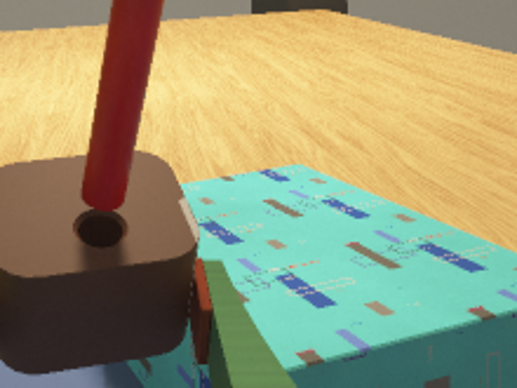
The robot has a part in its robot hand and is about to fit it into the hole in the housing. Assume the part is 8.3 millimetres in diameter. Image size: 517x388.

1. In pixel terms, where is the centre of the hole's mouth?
(100,227)

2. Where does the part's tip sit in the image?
(102,196)

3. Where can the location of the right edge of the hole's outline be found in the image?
(123,228)

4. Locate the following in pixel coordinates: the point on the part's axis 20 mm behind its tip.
(118,107)

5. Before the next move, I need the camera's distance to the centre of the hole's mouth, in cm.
14.4 cm

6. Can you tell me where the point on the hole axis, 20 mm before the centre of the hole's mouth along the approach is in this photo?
(104,142)

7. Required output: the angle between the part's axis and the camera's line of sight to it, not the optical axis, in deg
51

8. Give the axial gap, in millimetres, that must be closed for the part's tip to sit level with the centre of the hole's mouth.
5.2 mm

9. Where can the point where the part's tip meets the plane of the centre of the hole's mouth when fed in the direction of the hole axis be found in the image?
(101,216)

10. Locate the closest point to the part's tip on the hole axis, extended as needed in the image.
(101,206)

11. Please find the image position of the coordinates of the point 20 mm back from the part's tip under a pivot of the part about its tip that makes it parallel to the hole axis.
(106,108)

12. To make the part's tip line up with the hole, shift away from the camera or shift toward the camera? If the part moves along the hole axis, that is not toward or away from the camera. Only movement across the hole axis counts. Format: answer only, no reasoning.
Toward

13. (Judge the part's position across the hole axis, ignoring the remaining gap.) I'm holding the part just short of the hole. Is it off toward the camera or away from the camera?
It's off away from the camera.

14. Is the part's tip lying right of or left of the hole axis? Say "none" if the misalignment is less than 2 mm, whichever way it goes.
none

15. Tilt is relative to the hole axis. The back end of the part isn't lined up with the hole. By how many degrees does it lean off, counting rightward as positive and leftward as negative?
+6°

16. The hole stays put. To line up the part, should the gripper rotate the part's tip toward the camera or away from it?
Rotate the tip 2° away from the camera.
